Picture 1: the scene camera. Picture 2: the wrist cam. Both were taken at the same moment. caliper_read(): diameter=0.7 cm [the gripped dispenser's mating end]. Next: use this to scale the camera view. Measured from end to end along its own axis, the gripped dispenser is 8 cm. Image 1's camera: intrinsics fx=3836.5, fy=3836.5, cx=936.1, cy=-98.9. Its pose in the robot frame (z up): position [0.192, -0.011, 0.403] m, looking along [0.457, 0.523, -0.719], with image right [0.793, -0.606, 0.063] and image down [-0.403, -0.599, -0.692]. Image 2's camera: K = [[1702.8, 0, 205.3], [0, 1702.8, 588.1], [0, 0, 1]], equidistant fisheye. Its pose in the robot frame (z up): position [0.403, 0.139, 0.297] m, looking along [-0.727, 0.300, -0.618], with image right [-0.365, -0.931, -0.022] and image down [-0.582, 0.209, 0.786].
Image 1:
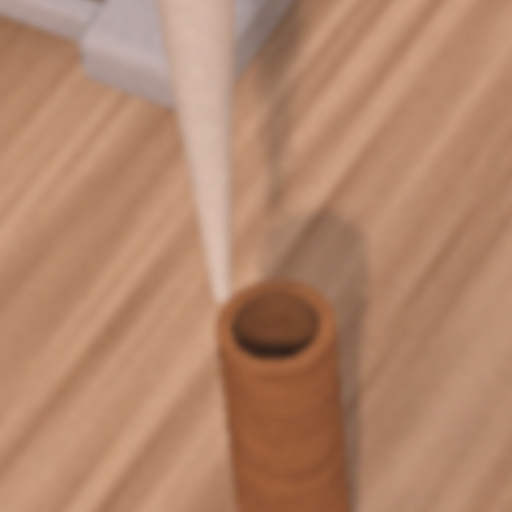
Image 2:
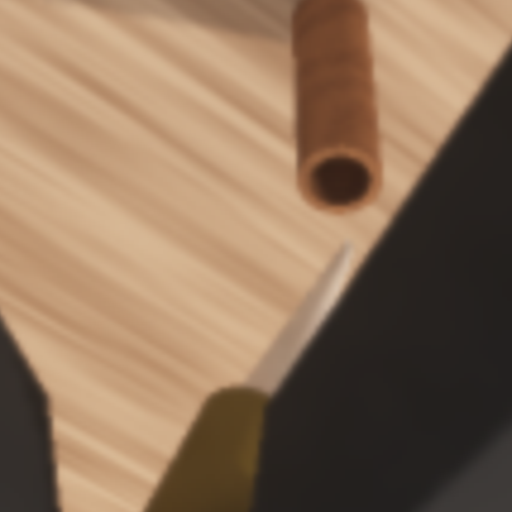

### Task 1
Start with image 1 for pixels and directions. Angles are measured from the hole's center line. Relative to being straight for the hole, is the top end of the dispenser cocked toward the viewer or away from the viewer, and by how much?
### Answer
Away from the viewer, 20°
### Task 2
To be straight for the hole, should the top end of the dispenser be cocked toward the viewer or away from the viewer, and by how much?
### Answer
Toward the viewer, 20°
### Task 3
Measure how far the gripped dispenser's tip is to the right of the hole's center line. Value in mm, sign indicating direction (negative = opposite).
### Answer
-4.2
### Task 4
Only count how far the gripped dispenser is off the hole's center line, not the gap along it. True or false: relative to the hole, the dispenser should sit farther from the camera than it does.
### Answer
True
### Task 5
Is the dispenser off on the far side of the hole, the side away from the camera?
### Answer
No
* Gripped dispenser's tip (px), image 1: (222, 296)
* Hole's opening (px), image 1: (275, 325)
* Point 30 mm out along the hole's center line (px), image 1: (253, 97)
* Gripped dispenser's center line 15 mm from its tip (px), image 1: (208, 142)
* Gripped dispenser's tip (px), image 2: (349, 245)
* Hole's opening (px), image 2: (340, 181)
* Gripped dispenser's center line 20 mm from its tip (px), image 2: (294, 349)
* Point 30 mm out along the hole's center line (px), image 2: (349, 356)
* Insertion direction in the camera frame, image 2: [0.02, -0.79, 0.62]
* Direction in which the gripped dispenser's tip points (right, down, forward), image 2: [0.36, -0.71, 0.61]
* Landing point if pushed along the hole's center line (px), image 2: (346, 209)
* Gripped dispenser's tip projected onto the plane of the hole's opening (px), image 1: (227, 344)
